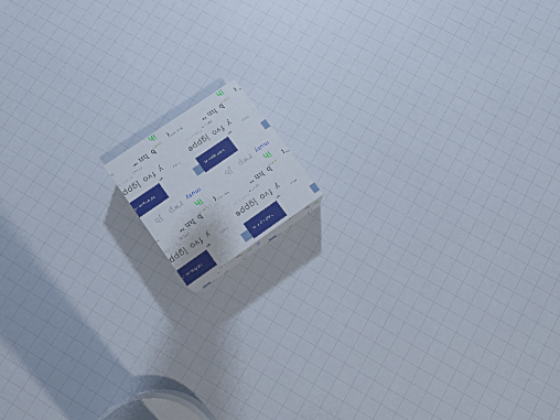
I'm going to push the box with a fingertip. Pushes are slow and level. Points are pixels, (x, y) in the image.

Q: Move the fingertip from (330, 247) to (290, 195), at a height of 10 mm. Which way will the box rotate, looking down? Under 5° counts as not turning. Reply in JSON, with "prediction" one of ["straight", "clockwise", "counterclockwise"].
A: {"prediction": "counterclockwise"}
